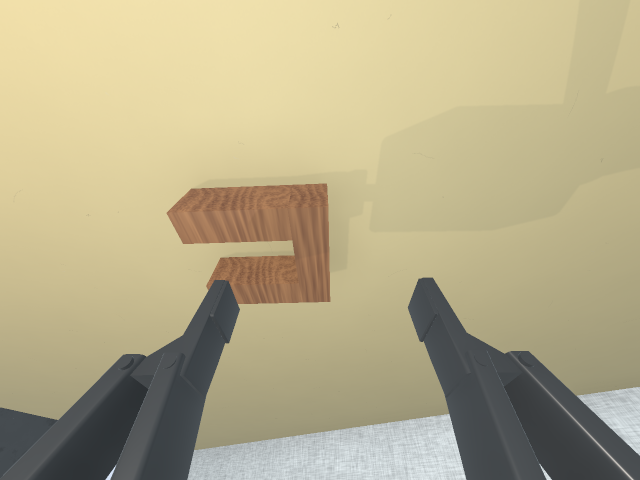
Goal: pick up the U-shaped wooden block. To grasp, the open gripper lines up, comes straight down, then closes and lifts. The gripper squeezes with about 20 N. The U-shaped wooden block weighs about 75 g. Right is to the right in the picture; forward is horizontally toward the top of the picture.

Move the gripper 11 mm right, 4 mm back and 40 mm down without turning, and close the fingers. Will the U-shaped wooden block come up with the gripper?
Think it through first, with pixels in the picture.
Open fingertips: [271, 249] and [407, 248]
Their height above the table: 17 mm
Way in: clear.
The fingers overlap it by 12 mm from their tips.
Width at the pads: 20 mm
Once gripped, the pads press on it head-on.
Weight: about 75 g
Center of mass: [274, 249], 26 mm horizontally from the middle of where it's gripped
The pads can hold that.
Answer: Yes.
